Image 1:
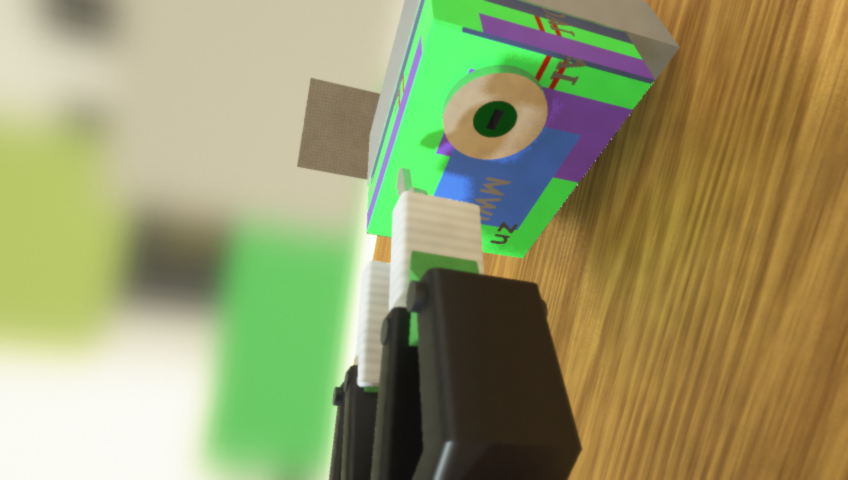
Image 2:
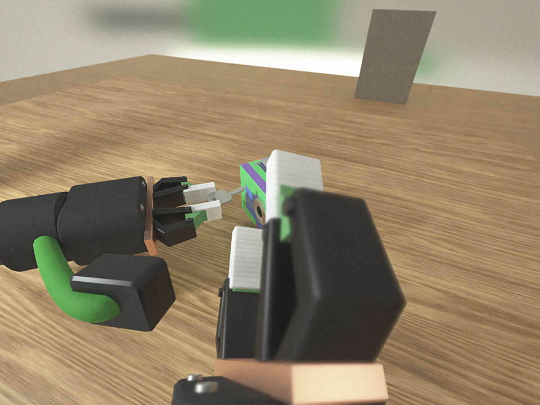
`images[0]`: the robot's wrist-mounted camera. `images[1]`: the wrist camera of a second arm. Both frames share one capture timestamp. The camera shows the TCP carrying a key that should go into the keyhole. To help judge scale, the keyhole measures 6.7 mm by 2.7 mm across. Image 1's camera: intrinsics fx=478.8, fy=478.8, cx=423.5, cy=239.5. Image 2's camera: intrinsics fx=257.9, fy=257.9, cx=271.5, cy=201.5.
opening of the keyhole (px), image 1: (494, 119)
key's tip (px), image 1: (402, 172)
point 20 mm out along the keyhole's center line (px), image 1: (505, 168)
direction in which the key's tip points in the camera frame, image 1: [-0.09, -0.63, 0.77]
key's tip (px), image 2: (244, 187)
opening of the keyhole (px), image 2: (259, 211)
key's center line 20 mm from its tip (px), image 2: (228, 194)
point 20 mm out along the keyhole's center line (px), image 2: (241, 217)
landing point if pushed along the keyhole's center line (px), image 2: (252, 185)
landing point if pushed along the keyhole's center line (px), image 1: (402, 152)
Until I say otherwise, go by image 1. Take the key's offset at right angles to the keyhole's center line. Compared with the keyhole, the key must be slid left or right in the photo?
Right
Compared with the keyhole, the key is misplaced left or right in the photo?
Left
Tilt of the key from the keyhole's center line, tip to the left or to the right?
left
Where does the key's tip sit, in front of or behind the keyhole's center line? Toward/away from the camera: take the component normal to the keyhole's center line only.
behind
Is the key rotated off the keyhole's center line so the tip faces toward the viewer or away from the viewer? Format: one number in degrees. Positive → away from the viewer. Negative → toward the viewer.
+11
